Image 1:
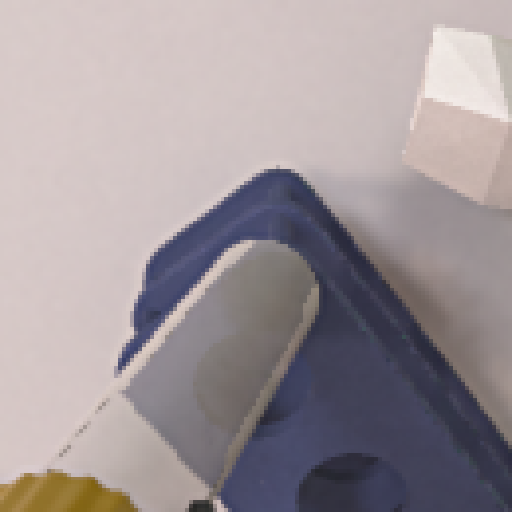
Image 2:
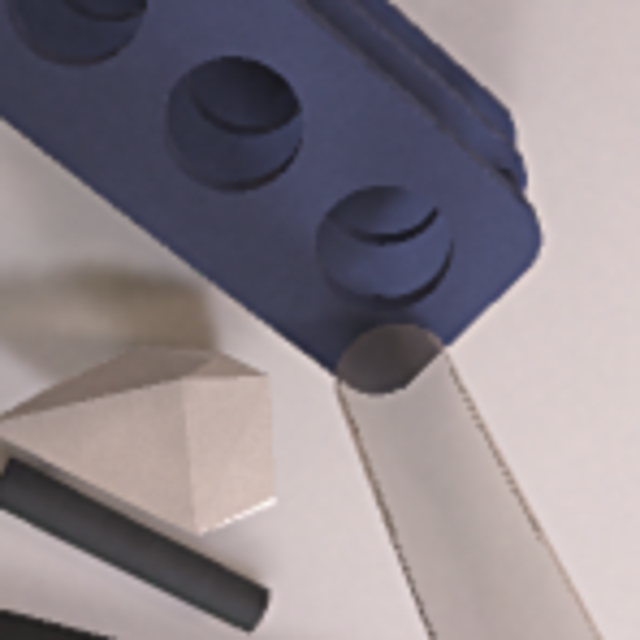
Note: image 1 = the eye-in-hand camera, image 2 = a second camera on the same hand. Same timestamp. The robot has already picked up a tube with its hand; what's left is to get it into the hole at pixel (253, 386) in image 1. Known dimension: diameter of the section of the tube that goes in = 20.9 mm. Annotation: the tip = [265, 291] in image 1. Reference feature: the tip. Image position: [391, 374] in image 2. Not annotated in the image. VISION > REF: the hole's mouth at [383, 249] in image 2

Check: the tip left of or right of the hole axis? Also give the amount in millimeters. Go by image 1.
1.4 mm right
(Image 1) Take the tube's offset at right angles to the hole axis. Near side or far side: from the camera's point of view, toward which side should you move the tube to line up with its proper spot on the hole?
Far side
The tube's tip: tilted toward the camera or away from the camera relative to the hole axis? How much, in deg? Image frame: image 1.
2° away
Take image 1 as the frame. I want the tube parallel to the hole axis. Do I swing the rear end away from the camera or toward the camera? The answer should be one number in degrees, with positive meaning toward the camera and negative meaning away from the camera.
-2
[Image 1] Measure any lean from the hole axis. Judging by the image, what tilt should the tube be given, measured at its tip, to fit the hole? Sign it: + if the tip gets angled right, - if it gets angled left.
-12°
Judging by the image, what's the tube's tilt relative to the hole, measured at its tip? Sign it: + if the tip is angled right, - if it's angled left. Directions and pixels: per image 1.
12°
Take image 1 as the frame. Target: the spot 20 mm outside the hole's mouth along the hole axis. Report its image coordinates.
[251, 434]
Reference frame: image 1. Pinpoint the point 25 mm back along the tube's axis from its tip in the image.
[231, 339]
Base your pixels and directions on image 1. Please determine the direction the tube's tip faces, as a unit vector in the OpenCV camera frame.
[0.30, -0.48, 0.82]
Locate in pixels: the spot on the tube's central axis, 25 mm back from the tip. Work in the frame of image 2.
[426, 451]
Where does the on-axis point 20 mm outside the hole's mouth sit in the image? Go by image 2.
[382, 303]
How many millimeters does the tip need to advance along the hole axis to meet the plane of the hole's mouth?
4.3 mm
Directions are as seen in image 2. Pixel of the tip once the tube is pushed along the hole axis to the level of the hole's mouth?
[391, 361]
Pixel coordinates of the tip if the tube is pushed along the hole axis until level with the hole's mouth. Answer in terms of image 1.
[265, 283]
